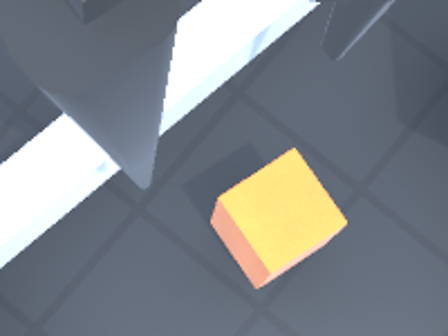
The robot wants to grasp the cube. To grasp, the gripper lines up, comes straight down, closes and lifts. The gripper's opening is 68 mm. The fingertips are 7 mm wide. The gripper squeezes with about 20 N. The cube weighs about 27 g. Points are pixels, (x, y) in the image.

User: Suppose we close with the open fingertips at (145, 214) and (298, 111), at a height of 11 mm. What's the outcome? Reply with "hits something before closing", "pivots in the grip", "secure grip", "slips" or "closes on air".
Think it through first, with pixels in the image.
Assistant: Way in: clear.
Between the pads: nothing. They close 10 mm to the side of it.
Answer: closes on air
